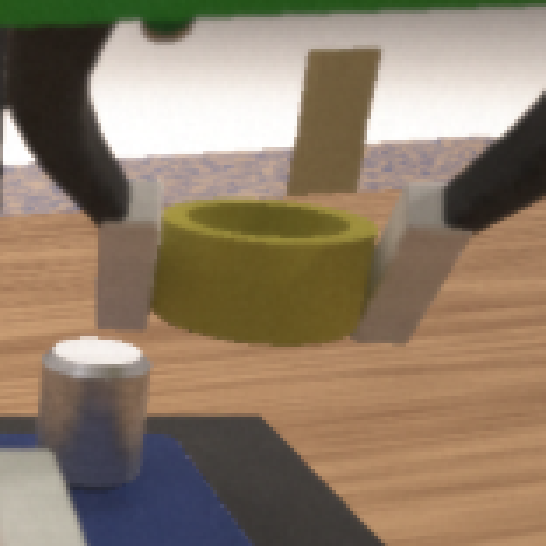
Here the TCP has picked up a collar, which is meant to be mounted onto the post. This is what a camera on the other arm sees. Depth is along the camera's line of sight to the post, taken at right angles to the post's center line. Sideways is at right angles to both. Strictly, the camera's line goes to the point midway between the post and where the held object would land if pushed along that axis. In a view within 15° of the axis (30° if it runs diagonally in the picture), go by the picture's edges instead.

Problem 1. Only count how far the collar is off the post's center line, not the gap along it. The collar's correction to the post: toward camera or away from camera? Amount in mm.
Away from camera, 18.9 mm.
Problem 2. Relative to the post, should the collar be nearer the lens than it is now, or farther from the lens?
Farther
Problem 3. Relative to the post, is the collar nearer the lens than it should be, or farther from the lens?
Nearer
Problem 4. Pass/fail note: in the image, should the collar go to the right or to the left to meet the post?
To the left
